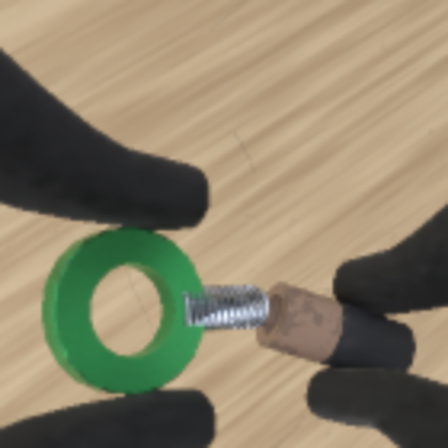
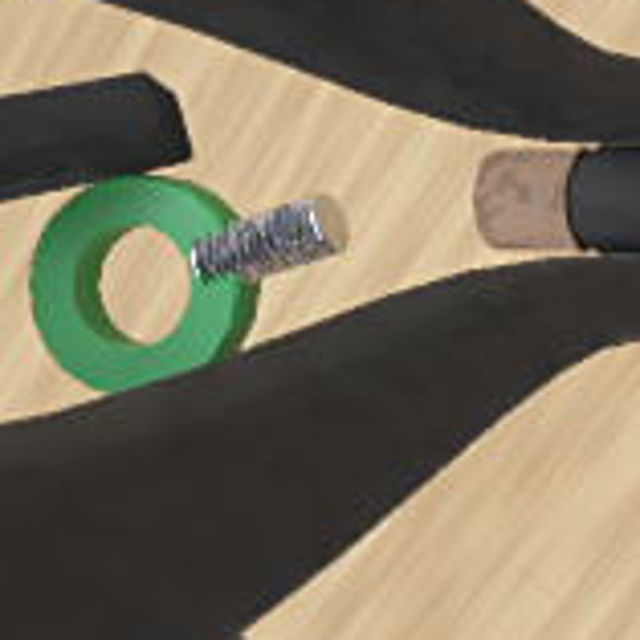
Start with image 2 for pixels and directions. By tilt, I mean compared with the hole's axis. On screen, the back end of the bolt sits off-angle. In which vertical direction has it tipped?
Down

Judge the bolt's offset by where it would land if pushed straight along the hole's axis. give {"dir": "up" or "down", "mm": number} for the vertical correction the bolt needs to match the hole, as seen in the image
{"dir": "up", "mm": 2.2}

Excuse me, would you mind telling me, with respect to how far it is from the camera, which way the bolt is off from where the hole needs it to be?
Too near the camera

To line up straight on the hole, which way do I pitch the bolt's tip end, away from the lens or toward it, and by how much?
Toward the lens, 9°

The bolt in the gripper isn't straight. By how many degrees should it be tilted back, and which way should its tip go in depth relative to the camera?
9°, tip toward the camera

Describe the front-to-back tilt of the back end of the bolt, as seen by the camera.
Leaning toward the camera
